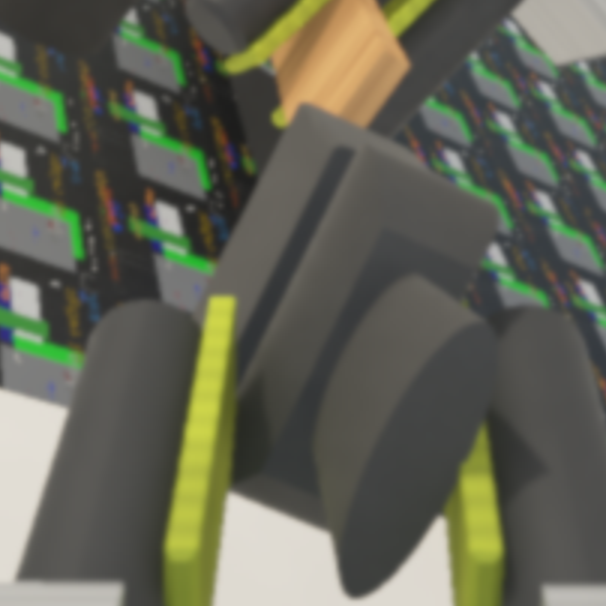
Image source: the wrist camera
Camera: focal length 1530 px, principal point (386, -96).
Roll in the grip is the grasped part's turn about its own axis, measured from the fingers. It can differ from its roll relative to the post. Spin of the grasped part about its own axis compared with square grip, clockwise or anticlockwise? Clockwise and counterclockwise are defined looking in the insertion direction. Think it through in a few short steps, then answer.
Across its leading end, its midline runs from (241, 359) to (358, 125)
Square in the fingers, that would run from (298, 369) to (302, 113)
So it's rolled about 26° clockwise
=> clockwise
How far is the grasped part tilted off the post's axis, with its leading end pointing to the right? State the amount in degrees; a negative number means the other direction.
-6
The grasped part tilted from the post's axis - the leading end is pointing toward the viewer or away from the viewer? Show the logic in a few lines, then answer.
If it were straight, the grasped part would be seen about 23° from end-on
It's seen about 18° from end-on
Its tail end leans 23 - 18 = 5° toward the viewer, so its leading end points away from the viewer
=> away
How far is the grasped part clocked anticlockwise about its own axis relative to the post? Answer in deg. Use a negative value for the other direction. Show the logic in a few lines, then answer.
Across its leading end, its midline runs from (241, 359) to (358, 125)
Matched to the post, that would run from (227, 351) to (372, 133)
So it's rolled about 7° anticlockwise
=> 7
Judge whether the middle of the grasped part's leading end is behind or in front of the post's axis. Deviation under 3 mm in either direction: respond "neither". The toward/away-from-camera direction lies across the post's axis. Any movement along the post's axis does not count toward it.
behind
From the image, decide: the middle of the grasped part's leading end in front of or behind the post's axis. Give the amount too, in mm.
behind, 5.2 mm
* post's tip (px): (353, 117)
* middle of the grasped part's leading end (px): (300, 241)
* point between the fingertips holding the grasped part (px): (337, 364)
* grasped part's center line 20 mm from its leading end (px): (342, 320)
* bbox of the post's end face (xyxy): [297, 49, 409, 186]
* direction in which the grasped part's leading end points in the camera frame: [-0.20, -0.05, 0.98]
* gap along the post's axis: 10.5 mm
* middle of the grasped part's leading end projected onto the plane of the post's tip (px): (290, 195)
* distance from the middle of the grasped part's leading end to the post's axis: 8.8 mm
